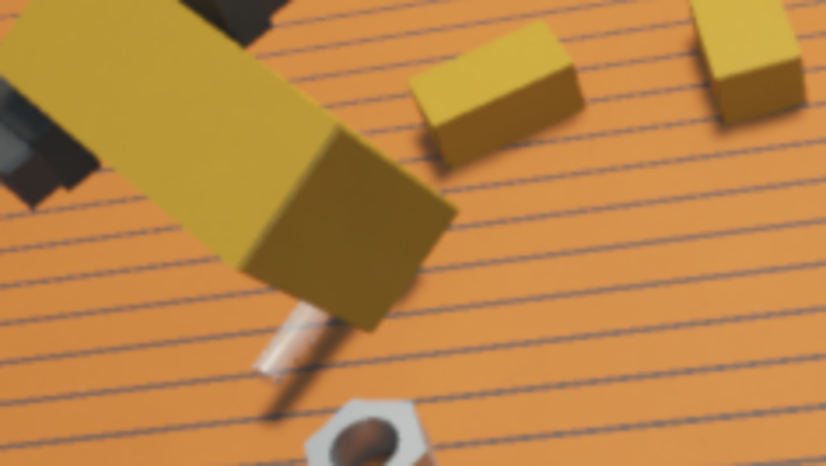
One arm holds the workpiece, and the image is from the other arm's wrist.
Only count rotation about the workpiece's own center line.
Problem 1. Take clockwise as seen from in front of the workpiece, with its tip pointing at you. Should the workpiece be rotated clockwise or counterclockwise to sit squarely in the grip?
Clockwise
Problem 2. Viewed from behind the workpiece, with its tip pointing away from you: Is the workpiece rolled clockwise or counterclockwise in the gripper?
Clockwise
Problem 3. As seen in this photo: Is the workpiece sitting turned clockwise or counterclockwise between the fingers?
Counterclockwise
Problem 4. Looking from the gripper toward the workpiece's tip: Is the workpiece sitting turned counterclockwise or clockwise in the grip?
Clockwise
